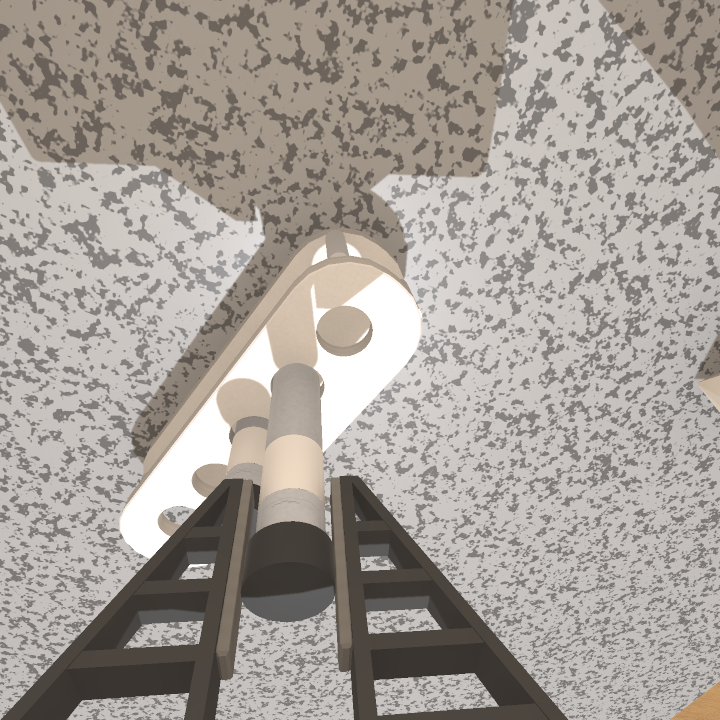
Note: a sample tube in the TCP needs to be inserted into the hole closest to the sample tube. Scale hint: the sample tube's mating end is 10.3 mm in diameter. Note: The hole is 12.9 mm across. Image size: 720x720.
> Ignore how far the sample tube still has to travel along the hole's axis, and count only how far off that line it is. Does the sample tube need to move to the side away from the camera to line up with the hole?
Yes

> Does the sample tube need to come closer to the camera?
No.
